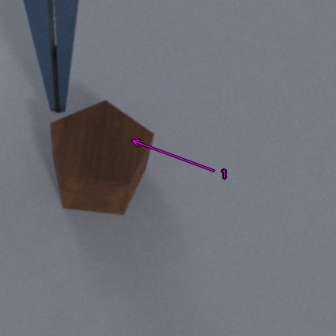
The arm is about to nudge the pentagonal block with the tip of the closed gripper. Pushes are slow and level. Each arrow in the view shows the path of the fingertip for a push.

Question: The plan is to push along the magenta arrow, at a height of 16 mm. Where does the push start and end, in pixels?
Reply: From [213, 170] to [132, 140]

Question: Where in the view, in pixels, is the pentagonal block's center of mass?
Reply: [98, 160]

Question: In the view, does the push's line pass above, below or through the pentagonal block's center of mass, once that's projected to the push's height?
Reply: Above it

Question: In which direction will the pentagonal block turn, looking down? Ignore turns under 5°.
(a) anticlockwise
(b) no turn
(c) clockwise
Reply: a
